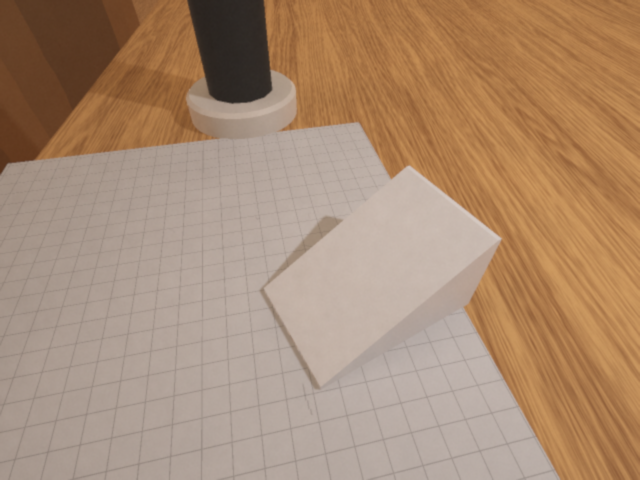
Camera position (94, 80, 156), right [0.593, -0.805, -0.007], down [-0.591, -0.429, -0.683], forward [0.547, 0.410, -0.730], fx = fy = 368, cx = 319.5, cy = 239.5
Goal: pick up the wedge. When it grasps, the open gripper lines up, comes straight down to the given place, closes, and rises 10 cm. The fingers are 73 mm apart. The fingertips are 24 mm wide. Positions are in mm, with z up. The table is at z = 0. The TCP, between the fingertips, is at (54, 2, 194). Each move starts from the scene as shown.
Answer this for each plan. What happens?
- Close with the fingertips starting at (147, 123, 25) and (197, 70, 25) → It slips out as the fingers close.
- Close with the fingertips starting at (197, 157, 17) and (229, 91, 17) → A finger hits the wedge on the way in.
